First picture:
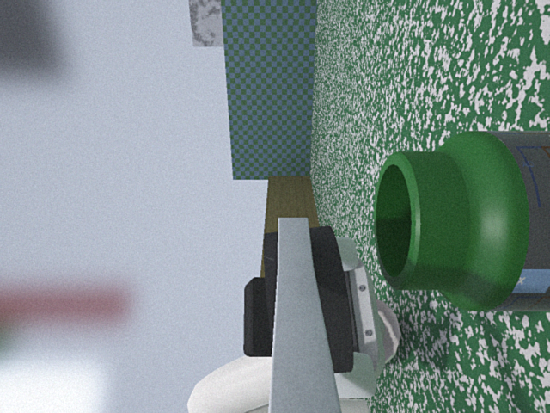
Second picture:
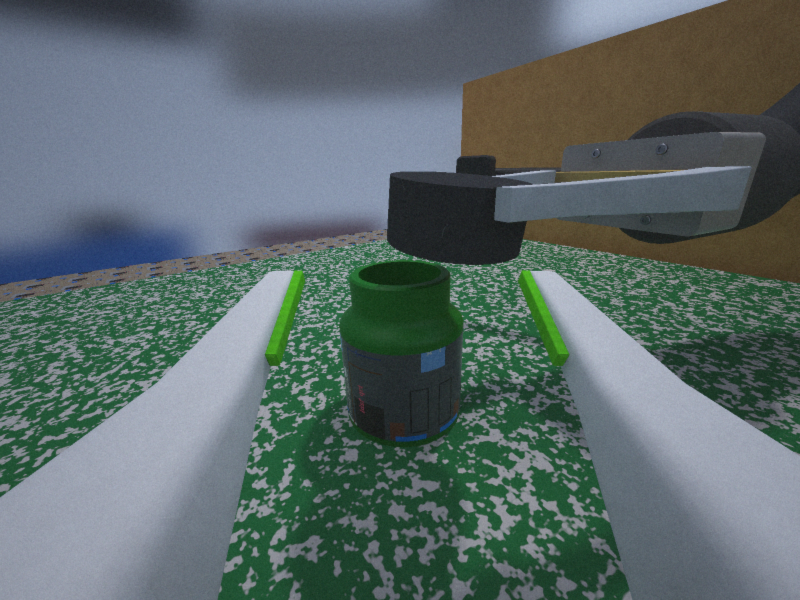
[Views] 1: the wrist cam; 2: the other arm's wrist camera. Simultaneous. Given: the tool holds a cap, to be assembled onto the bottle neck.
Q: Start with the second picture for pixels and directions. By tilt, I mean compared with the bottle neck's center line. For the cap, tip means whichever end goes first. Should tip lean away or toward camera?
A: toward
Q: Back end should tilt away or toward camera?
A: away
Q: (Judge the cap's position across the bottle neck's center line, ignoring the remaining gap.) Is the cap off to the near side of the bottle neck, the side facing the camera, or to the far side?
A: near
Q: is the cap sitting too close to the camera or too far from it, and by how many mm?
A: too close to the camera, 20 mm
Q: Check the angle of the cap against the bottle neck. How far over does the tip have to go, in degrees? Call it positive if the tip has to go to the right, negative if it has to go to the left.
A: +5.7°
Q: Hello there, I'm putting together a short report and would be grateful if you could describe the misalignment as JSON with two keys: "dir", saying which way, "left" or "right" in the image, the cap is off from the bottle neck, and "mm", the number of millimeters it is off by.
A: {"dir": "right", "mm": 26}
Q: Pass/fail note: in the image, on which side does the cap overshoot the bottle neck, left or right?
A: Right
